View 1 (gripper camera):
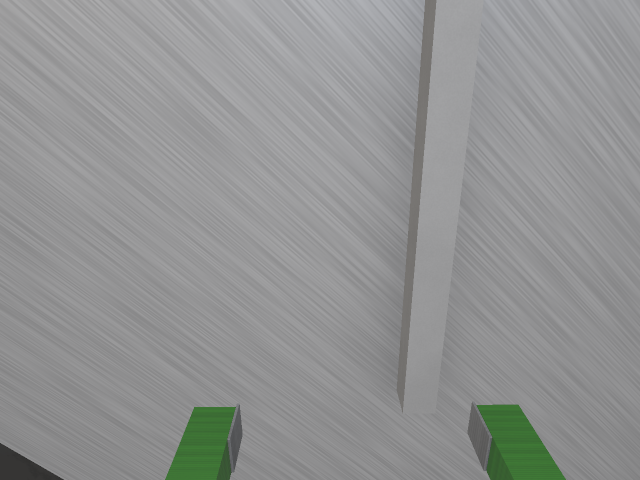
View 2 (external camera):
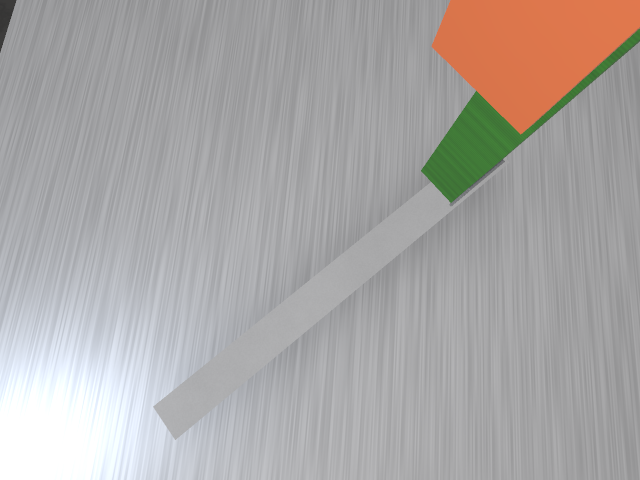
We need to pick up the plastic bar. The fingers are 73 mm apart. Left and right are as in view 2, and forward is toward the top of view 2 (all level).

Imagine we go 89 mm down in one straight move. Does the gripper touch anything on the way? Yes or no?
Yes
